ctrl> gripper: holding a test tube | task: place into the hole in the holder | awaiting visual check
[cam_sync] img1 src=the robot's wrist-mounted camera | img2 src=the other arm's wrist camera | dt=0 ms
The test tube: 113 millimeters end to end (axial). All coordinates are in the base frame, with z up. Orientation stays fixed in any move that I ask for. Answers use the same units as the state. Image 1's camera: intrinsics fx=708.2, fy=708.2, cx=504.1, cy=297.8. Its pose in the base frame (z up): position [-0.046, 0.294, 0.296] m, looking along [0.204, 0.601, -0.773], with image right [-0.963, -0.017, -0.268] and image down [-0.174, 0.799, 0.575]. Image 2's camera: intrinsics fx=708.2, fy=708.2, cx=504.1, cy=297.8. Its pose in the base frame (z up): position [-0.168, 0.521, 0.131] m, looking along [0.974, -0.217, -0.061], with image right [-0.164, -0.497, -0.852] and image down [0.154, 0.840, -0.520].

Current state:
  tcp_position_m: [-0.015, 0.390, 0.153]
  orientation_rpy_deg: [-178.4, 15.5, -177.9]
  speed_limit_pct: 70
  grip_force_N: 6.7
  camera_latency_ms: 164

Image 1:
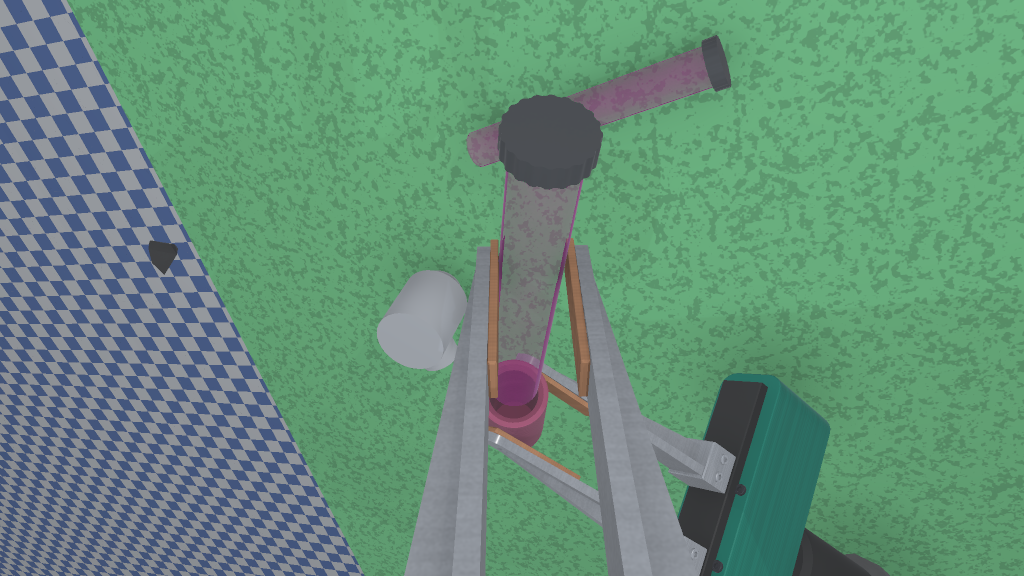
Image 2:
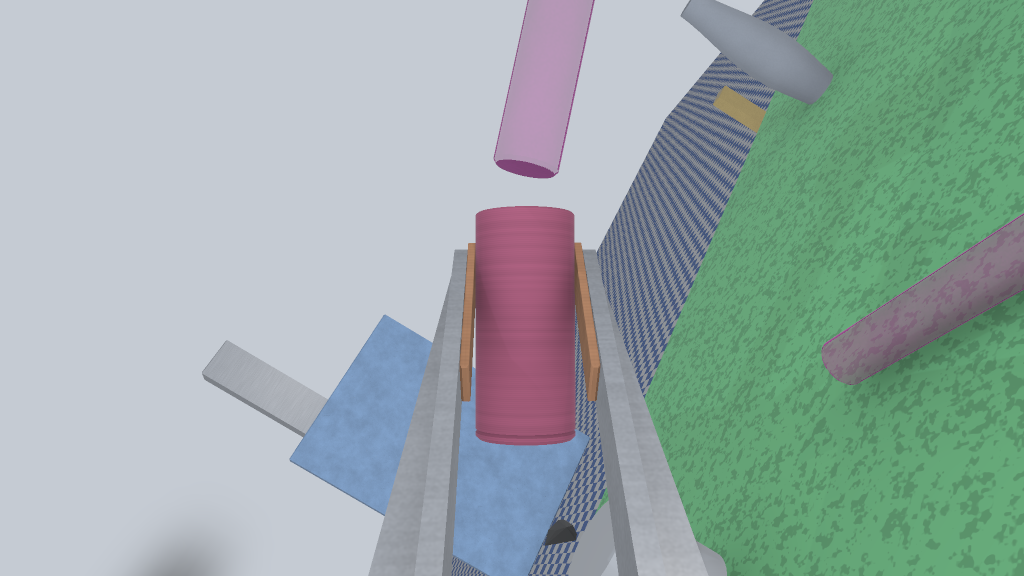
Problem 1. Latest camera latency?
164 ms
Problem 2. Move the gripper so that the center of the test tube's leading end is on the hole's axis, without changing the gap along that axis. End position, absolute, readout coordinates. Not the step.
[-0.015, 0.390, 0.153]
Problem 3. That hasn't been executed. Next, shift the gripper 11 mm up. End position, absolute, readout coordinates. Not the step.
[-0.015, 0.390, 0.164]
